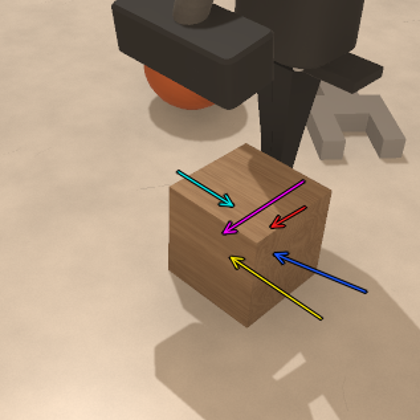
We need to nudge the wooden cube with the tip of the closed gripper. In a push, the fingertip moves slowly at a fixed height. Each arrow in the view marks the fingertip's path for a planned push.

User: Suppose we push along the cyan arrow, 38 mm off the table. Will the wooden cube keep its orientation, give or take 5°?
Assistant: Yes.
